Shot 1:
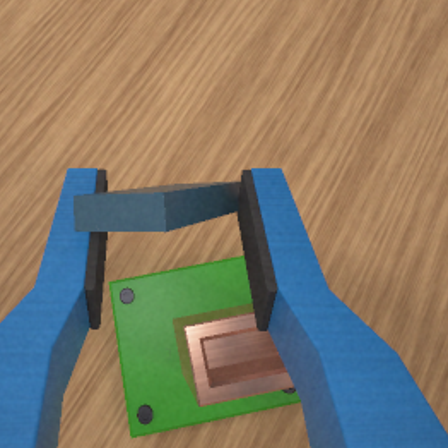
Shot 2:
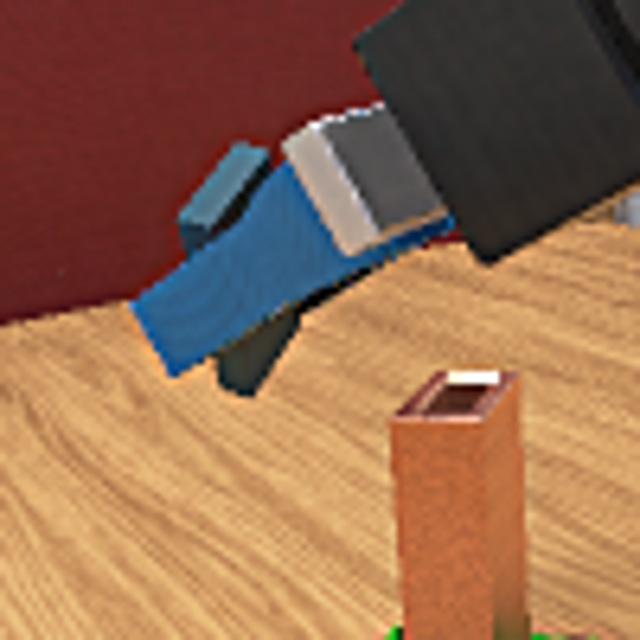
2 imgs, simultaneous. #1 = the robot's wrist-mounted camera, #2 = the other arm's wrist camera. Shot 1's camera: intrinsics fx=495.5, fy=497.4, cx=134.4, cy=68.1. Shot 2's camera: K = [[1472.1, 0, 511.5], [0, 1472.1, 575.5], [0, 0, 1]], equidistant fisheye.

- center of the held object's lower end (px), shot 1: [210, 195]
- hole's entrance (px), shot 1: [252, 352]
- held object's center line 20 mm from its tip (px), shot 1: [171, 202]
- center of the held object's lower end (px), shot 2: [262, 357]
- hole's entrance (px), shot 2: [456, 393]
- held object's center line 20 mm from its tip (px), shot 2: [244, 276]
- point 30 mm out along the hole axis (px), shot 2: [447, 218]
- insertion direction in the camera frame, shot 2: [0.04, 0.91, 0.40]
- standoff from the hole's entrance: 7 mm
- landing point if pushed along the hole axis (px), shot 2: [265, 393]
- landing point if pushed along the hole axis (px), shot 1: [207, 200]
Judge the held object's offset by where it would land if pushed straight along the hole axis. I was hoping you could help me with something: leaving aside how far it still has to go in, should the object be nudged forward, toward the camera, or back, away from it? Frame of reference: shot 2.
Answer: forward
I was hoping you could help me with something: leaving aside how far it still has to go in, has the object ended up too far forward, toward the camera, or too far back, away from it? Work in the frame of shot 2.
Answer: back
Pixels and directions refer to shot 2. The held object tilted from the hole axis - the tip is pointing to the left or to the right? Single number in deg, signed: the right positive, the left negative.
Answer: 2.9
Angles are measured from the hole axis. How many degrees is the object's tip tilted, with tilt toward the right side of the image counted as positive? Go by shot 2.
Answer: 2.9°
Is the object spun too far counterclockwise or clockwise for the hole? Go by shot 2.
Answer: Clockwise
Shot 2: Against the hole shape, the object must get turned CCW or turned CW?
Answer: CCW
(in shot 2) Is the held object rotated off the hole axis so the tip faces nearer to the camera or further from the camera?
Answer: further
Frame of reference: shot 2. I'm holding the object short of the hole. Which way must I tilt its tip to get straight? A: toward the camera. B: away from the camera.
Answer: A
